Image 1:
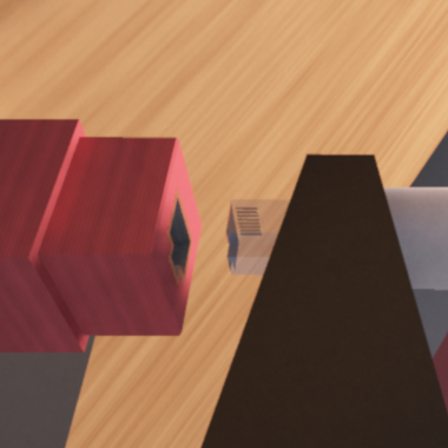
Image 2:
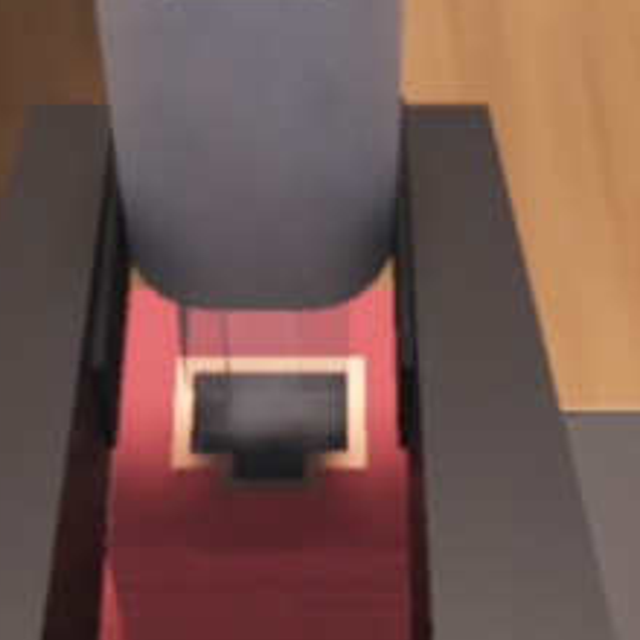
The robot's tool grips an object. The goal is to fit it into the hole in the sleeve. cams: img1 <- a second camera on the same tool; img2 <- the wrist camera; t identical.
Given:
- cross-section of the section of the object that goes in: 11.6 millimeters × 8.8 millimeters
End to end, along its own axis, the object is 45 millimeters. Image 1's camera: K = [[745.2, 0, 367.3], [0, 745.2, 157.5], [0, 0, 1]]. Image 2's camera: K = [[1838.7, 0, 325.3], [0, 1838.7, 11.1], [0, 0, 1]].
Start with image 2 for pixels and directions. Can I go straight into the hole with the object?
Yes. It's lined up and straight, so guide it straight in.
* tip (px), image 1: [232, 237]
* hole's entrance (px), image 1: [180, 237]
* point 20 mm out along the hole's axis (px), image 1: [303, 237]
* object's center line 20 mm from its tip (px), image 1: [356, 238]
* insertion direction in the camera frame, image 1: [-1.00, 0.00, 0.00]
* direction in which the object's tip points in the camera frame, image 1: [-1.00, -0.01, -0.01]
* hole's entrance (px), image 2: [269, 411]
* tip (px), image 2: [267, 352]
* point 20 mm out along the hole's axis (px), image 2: [261, 262]
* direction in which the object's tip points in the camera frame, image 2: [0.00, 0.67, 0.74]
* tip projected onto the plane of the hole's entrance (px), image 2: [270, 411]
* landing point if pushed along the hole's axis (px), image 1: [180, 237]
